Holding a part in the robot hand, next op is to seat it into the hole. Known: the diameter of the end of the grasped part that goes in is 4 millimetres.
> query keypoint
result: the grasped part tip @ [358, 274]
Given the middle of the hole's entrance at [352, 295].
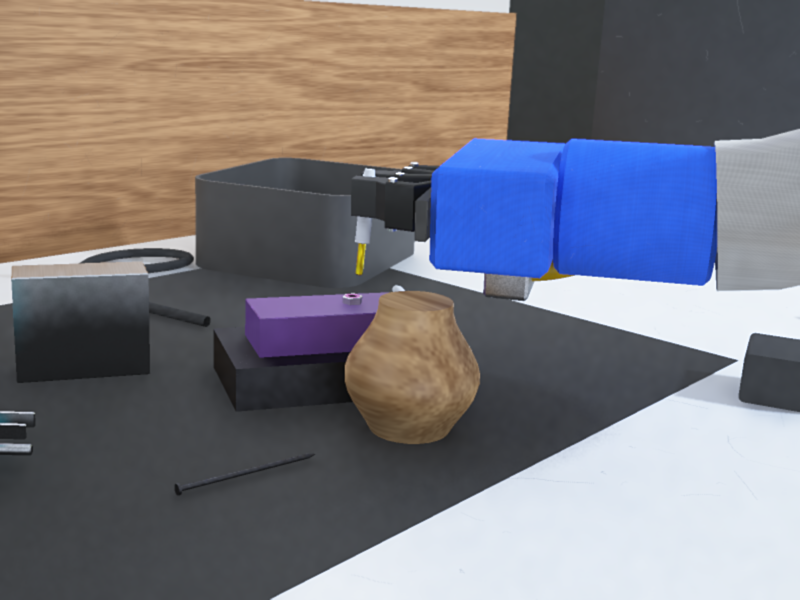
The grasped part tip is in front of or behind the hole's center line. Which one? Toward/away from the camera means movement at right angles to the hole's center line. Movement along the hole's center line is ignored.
behind
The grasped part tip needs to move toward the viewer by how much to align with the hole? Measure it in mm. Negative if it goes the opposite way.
7.0
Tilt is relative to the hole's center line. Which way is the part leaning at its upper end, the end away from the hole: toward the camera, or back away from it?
Back away from it
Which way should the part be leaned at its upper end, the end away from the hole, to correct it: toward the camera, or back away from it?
Toward the camera
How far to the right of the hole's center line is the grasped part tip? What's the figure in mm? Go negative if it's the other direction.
3.0
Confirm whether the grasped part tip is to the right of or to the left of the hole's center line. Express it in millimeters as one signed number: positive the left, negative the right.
-3.0
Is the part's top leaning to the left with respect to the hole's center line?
no
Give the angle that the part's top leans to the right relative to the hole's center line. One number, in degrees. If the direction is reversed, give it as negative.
4
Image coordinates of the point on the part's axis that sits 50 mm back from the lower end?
[368, 183]
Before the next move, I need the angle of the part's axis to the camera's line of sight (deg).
79°
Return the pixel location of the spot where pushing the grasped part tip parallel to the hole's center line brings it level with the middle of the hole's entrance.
[358, 292]
